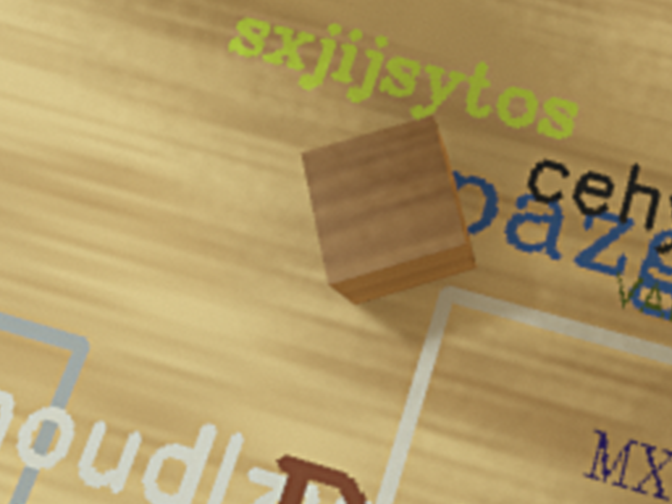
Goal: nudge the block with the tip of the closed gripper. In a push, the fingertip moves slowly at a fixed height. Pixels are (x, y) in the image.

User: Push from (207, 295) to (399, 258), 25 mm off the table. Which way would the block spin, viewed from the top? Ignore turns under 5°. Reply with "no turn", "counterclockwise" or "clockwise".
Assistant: counterclockwise
